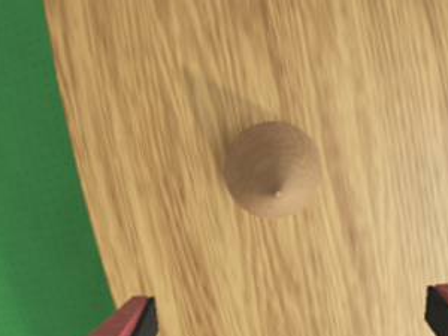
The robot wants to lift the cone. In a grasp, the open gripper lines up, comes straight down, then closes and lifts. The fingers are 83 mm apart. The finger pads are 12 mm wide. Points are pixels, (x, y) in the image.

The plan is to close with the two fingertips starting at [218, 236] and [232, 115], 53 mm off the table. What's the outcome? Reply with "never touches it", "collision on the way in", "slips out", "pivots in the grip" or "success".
never touches it
